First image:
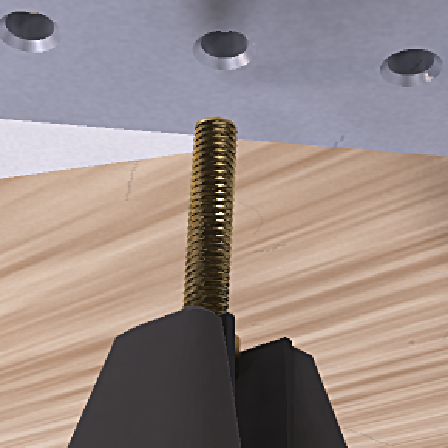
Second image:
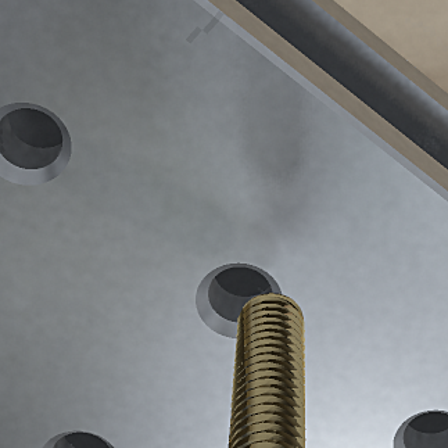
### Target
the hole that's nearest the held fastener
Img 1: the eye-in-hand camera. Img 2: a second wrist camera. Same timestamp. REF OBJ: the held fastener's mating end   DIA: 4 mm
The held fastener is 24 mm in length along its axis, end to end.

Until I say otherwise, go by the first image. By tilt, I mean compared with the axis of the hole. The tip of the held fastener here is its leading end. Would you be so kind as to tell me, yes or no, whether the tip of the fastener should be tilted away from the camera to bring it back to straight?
Yes
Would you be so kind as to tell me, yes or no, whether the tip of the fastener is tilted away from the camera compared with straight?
No
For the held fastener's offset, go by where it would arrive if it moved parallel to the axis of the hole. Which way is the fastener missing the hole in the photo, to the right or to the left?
It's missing it to the left.
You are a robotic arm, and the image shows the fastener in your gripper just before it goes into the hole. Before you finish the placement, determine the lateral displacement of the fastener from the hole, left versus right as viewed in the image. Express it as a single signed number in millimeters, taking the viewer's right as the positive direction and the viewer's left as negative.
-1 mm
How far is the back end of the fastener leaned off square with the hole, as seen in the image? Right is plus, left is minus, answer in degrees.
-2°
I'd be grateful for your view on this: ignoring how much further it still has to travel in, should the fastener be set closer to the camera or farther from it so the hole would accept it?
closer
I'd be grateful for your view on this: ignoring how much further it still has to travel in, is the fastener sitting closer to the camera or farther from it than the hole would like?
farther
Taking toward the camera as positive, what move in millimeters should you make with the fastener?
4 mm
